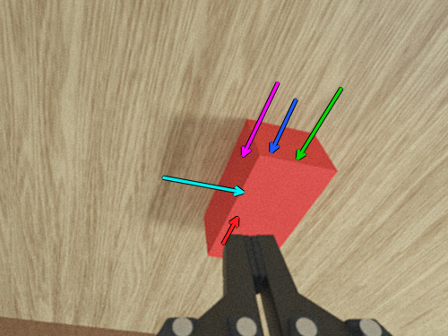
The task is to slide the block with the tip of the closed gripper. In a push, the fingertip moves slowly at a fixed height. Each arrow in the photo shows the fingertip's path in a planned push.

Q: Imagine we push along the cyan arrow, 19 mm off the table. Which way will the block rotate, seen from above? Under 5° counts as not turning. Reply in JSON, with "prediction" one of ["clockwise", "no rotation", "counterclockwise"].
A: {"prediction": "no rotation"}
